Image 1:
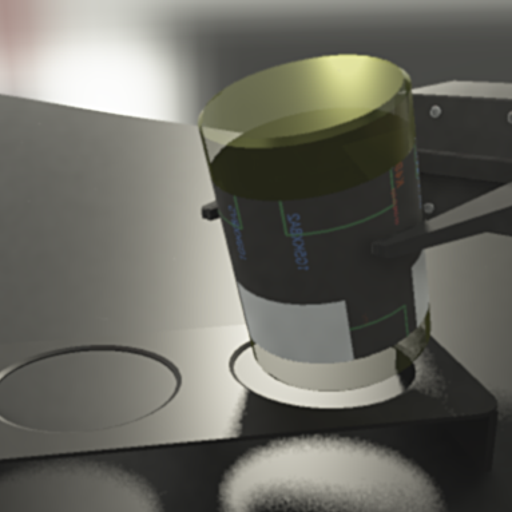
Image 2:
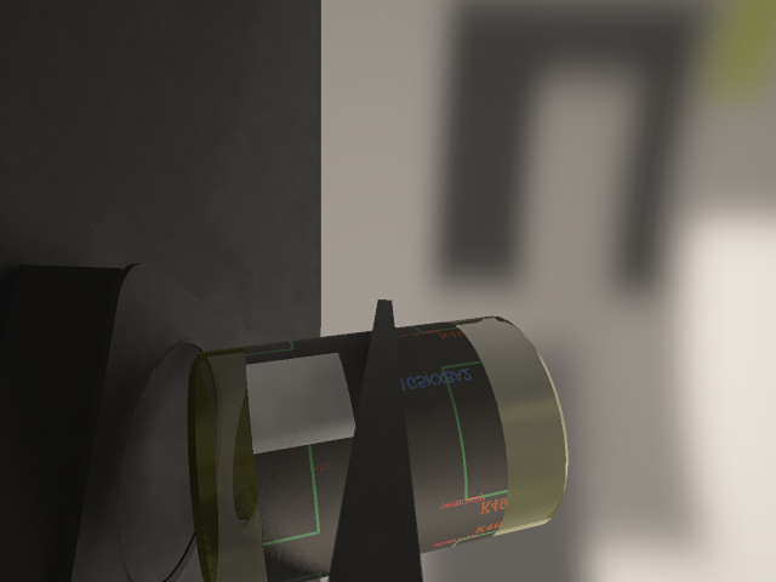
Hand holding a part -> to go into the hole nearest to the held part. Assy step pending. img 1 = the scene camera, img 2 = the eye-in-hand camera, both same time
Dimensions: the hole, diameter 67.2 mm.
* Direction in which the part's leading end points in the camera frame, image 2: [-0.96, 0.10, -0.25]
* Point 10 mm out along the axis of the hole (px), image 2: (216, 459)
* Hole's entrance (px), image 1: (323, 363)
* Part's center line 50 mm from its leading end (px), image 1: (320, 220)
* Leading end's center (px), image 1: (339, 336)
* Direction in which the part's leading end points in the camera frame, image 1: [0.23, 0.80, 0.56]
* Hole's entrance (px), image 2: (182, 457)

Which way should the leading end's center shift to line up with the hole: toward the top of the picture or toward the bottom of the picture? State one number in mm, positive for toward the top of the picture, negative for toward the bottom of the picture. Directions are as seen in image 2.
3.1

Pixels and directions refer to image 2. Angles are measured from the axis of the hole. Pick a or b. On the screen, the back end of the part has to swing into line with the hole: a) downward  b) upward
a

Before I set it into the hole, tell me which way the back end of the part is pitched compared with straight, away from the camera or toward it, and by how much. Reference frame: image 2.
Away from the camera by 12°

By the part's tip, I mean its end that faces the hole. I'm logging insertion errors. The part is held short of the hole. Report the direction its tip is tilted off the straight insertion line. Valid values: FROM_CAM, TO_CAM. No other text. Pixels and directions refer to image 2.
TO_CAM
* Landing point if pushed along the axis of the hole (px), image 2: (172, 468)
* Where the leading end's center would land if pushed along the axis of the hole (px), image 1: (338, 359)
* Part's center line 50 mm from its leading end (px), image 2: (377, 439)

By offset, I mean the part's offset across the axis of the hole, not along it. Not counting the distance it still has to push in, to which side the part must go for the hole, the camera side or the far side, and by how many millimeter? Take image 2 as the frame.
To the far side, 6.4 mm.
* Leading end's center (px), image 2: (205, 470)
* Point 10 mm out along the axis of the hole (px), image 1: (324, 338)
